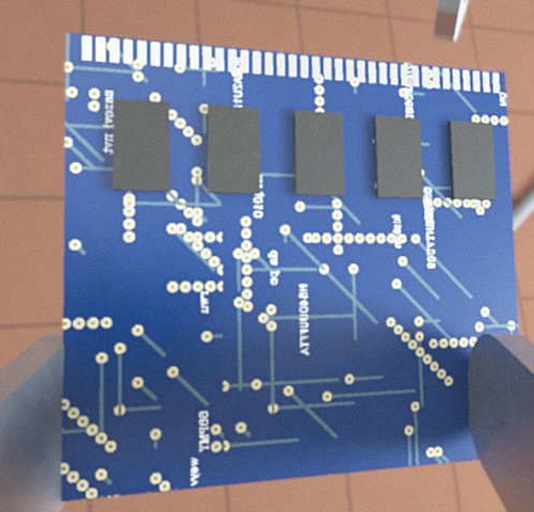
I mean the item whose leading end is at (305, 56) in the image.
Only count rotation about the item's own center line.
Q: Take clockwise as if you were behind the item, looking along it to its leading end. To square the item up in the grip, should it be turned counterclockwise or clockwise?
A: Counterclockwise
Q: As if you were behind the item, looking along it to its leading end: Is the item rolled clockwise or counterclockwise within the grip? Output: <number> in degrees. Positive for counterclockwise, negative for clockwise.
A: -14
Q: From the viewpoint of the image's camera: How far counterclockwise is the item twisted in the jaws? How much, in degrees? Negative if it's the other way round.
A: -14
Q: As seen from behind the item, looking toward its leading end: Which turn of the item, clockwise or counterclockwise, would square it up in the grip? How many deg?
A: Counterclockwise, 14°
